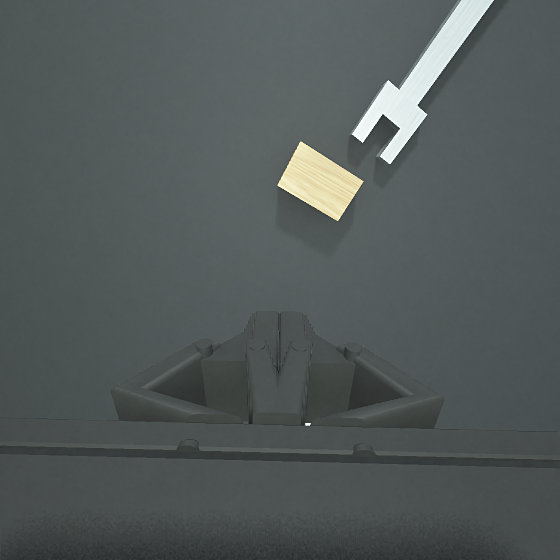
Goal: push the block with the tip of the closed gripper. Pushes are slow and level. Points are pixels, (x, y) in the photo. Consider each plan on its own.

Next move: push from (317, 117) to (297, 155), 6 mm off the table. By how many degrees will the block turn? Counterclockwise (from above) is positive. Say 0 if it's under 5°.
31

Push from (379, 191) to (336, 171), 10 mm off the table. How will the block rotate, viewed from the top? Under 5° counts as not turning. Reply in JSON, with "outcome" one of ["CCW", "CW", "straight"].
{"outcome": "CCW"}
